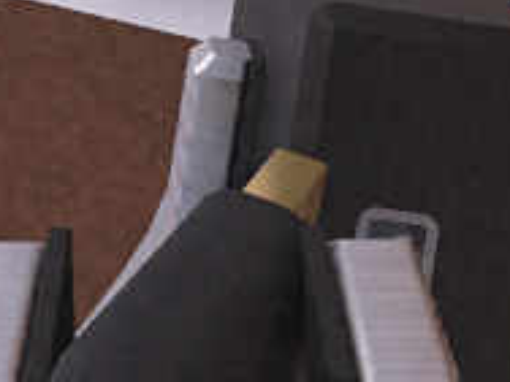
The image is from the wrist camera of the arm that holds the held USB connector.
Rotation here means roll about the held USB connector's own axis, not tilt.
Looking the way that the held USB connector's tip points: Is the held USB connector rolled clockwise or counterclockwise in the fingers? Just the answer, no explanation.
Clockwise
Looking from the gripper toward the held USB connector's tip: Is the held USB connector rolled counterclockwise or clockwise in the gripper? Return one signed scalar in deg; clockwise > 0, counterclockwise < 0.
12
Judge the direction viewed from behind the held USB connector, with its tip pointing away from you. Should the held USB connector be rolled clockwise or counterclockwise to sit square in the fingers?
Counterclockwise
